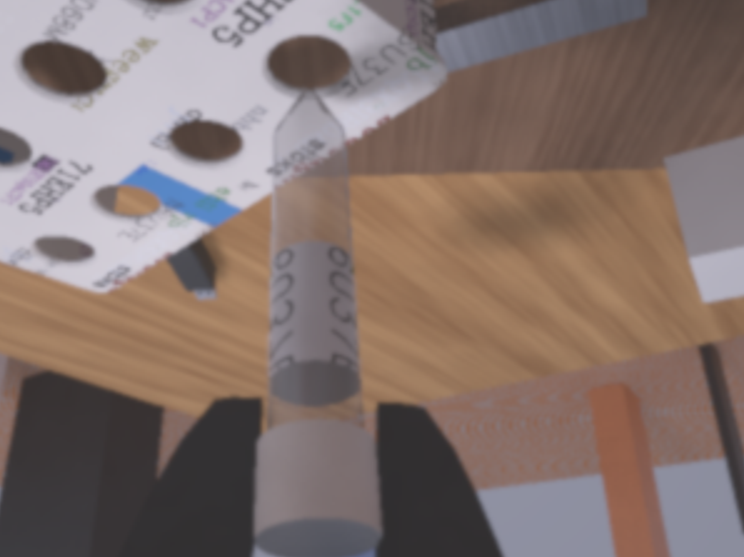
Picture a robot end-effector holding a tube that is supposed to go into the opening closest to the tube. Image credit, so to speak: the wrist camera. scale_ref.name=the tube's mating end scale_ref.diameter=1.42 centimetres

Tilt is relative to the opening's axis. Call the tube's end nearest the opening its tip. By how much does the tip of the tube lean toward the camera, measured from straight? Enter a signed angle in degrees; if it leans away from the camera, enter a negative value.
-10.8°
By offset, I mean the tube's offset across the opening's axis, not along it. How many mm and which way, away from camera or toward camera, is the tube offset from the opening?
5.6 mm away from the camera.
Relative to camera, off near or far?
Far
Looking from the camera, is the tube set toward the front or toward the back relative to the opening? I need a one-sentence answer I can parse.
It is set toward the back.
